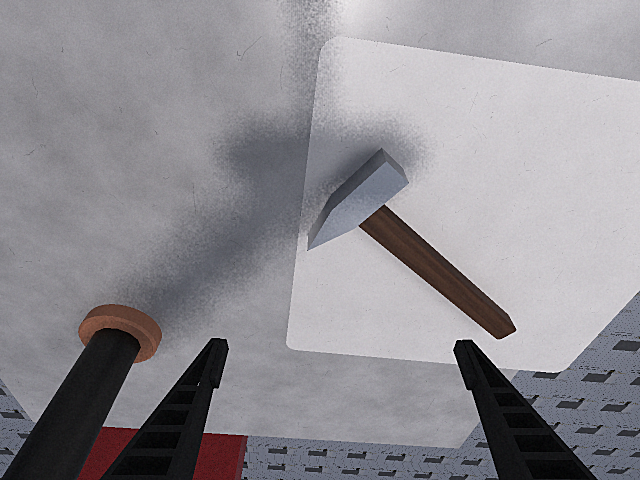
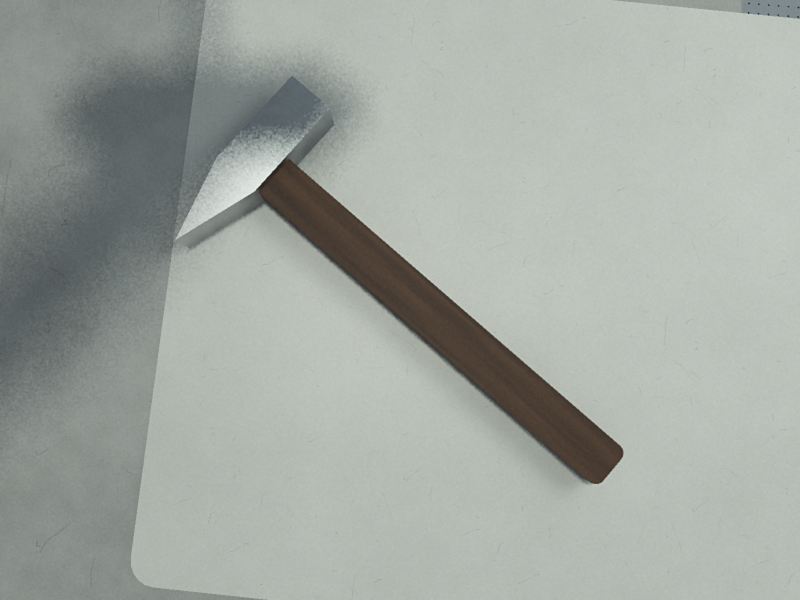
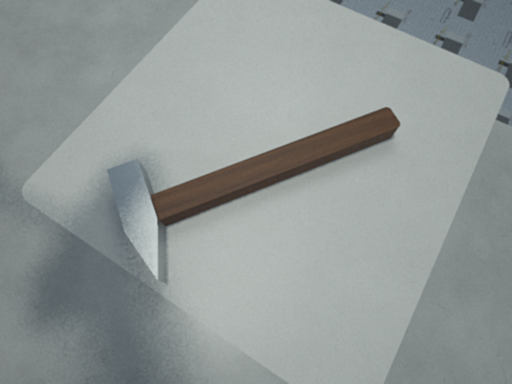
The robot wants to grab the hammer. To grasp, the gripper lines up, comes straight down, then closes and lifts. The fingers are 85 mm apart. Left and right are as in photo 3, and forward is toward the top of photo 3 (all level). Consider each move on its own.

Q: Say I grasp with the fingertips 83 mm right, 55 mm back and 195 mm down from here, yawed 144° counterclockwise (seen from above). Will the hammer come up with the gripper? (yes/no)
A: no

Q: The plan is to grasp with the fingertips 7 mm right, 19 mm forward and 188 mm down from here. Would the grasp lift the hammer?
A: No.

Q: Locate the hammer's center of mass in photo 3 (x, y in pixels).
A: [159, 205]
